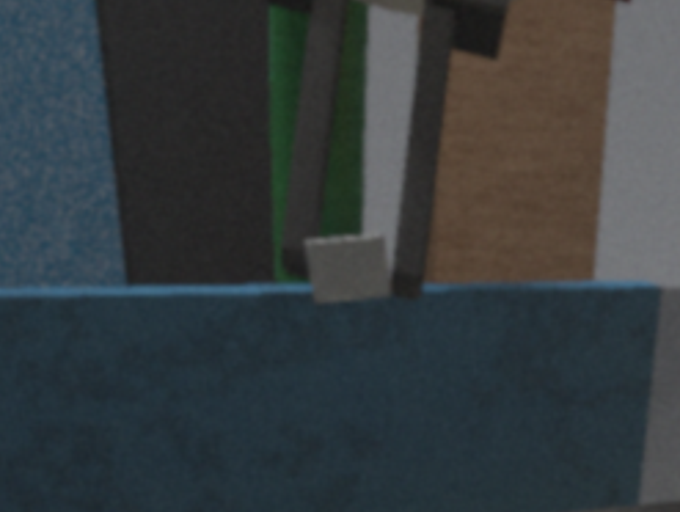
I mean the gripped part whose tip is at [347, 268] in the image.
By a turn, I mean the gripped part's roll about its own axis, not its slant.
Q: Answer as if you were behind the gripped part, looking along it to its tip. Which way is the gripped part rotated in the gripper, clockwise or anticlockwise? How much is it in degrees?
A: 15.7° clockwise
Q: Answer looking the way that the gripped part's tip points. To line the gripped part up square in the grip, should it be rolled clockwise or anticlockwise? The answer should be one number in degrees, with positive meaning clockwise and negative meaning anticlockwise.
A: -15.7
